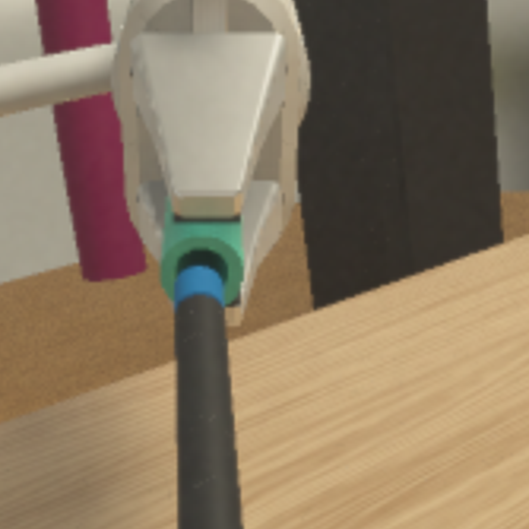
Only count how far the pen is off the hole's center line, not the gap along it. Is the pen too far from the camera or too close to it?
Too close to the camera, by 11.7 mm.
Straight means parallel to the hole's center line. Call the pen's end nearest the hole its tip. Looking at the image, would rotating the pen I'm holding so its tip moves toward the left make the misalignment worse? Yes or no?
Yes
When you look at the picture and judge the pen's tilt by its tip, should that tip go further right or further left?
The tip should go further right.
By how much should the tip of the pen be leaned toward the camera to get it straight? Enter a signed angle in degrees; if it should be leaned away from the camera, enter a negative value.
-5°
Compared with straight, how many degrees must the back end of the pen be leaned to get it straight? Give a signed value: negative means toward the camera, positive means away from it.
-5°
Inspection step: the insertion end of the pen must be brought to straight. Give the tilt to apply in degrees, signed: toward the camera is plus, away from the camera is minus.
-5°
